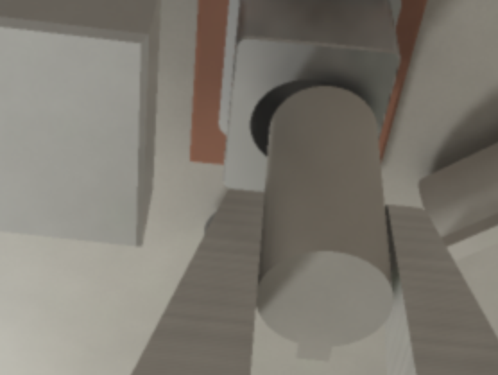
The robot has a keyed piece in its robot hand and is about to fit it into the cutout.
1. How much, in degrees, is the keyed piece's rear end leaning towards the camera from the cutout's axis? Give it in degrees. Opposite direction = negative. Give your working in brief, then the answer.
If it were straight, the keyed piece would be seen about 38° from end-on
It's seen about 34° from end-on
Its rear end leans 38 - 34 = 4° closer to the camera, so its tip points farther from the camera
So: 4
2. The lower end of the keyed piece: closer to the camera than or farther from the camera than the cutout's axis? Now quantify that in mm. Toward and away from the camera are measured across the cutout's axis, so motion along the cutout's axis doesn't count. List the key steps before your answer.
Tip at x=323, y=133, cutout at x=304, y=126
Gap along the axis ≈ 2.7 mm
Pushed straight in, it lands at x=322, y=124
Its miss has a component of 0.8 px closer to the camera
Scale that way ≈ 4.17 px/mm
Offset = 0.8 / 4.17 = 0.2 mm
So: 0.2 mm closer
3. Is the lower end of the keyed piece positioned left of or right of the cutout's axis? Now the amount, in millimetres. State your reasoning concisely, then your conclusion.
Tip at x=323, y=133, cutout at x=304, y=126
Gap along the axis ≈ 2.7 mm
Pushed straight in, it lands at x=322, y=124
Its miss has a component of 17.7 px right
Scale that way ≈ 5.2 px/mm
Offset = 17.7 / 5.2 = 3.4 mm
So: 3.4 mm right
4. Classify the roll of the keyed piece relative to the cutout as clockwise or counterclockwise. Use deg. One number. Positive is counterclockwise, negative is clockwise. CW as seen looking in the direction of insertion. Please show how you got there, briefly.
Across its tip, its midline runs from x=270, y=128 to x=376, y=138
Matched to the cutout, that would run from x=270, y=126 to x=375, y=139
So it's rolled about 2° counterclockwise
So: 2
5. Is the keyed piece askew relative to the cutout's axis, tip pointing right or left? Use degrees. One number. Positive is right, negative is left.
1
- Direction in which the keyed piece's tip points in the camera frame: [0.09, -0.67, 0.74]
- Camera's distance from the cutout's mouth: 15.5 cm
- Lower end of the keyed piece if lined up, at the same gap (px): x=305, y=134
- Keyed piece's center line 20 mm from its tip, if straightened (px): x=326, y=204
